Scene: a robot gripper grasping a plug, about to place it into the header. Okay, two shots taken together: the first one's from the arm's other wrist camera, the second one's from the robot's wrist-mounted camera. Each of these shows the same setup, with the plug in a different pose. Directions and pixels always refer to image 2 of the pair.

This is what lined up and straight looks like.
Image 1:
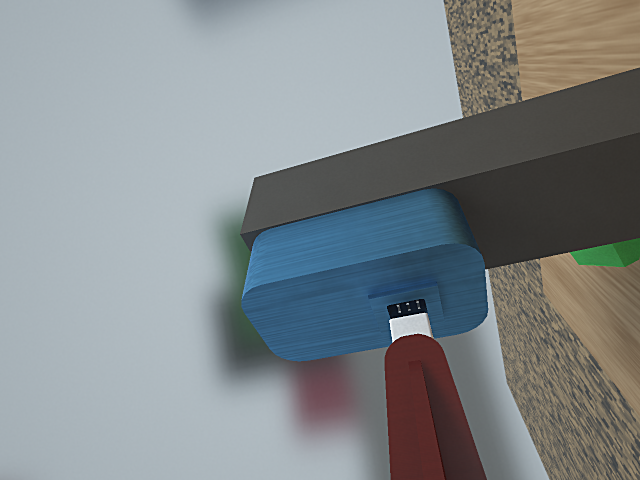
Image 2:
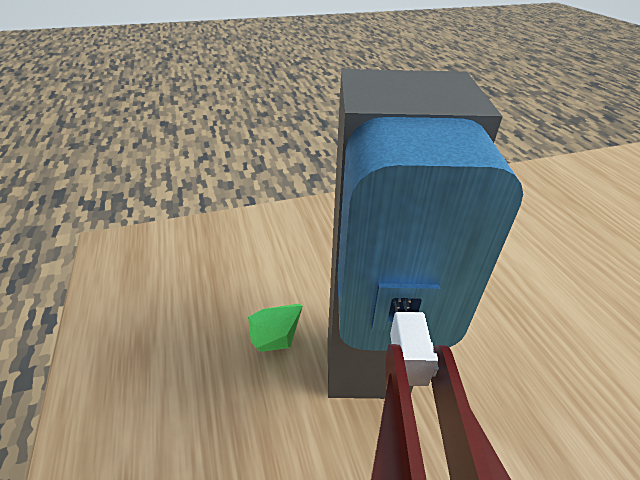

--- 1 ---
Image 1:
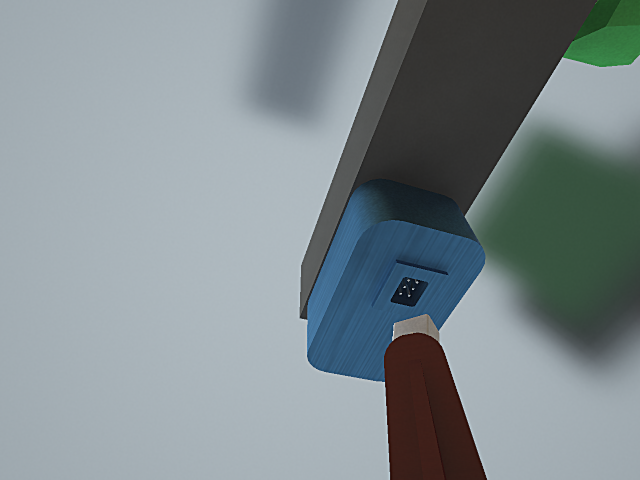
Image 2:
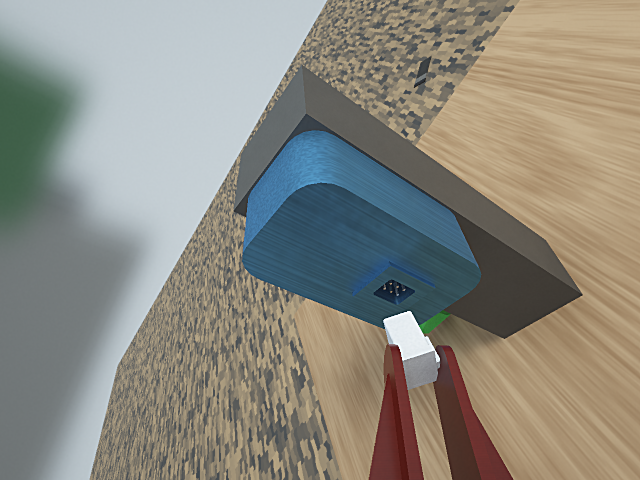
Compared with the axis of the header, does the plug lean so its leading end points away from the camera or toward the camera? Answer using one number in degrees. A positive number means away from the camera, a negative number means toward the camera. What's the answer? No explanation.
10

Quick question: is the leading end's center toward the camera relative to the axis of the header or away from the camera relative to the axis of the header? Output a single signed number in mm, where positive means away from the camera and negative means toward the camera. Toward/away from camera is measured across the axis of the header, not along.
-1.2

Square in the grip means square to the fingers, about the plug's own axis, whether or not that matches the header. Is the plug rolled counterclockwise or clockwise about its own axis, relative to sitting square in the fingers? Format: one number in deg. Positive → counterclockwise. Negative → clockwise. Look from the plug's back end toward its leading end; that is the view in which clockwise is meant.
16

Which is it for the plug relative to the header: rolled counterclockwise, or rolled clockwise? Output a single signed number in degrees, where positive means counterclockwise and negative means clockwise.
-40
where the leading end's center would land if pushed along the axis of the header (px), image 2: (390, 291)
